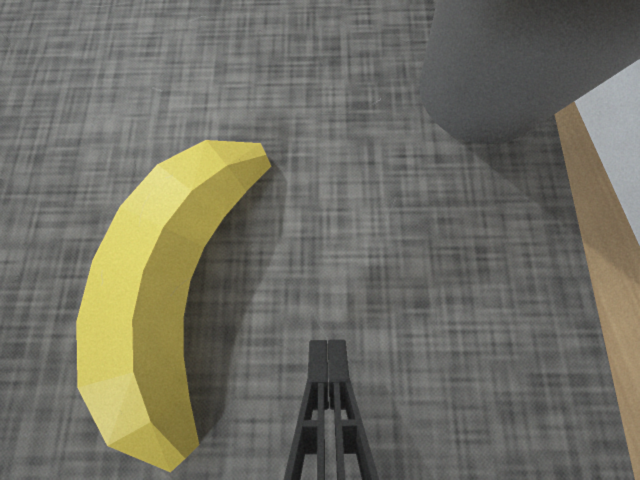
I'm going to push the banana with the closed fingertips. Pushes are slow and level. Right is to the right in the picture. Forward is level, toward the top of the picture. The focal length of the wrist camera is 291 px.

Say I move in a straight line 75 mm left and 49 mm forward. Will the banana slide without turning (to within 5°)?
No.

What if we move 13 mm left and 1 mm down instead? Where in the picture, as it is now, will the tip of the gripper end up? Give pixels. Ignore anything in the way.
(291, 352)

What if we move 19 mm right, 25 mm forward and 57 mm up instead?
(432, 250)

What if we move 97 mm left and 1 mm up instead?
(56, 353)

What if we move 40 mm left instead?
(215, 353)

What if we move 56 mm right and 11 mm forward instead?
(485, 320)
